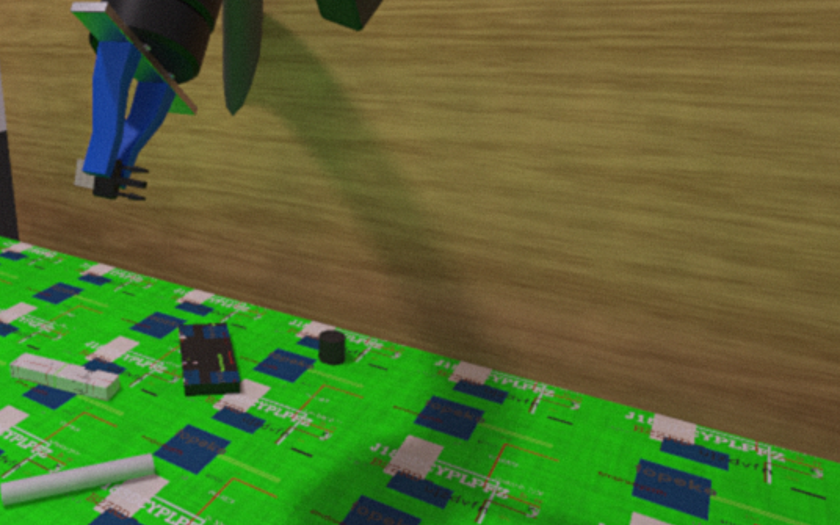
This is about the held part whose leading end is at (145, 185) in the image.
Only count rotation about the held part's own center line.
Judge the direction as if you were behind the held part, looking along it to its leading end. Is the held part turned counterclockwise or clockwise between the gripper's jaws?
Clockwise

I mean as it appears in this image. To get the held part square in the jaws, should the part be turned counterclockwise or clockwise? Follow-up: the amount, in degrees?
Clockwise, 22 deg

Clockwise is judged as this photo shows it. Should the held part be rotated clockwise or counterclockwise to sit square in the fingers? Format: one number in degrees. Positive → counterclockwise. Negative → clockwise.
-22

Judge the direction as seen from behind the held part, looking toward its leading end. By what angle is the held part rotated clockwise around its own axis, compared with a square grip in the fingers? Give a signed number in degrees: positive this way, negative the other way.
+22

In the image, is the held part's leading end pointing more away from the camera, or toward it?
Toward
